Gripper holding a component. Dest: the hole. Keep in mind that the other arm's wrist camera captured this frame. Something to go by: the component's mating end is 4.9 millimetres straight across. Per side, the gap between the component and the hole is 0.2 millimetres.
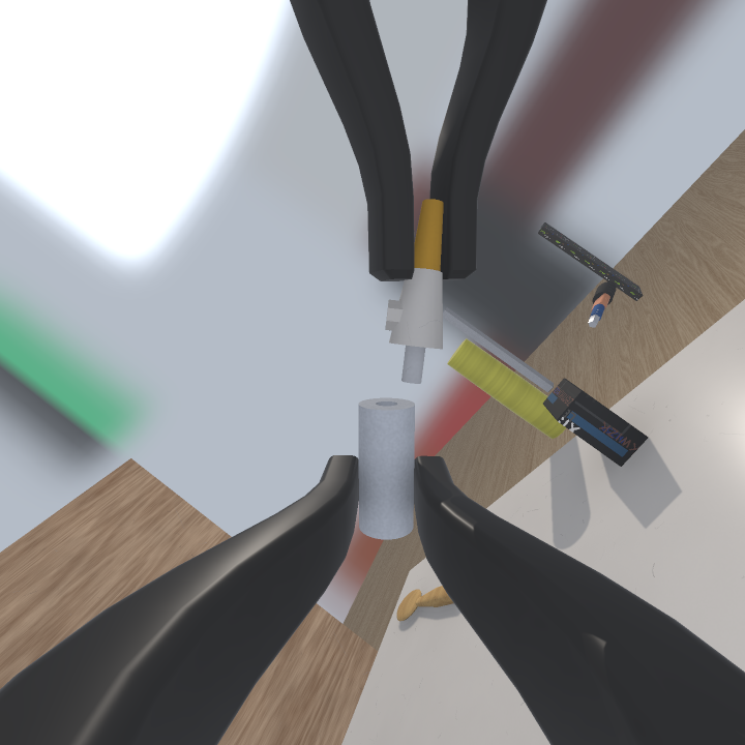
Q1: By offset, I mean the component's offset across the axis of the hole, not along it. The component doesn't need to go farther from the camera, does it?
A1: No, it doesn't.
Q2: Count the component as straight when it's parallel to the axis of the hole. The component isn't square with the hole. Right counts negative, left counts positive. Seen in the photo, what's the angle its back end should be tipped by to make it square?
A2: 6°
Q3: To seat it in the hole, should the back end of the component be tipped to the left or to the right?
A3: left
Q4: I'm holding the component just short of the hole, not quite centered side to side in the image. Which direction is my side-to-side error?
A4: Rightward.
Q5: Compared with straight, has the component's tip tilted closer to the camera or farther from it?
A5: Closer to the camera.
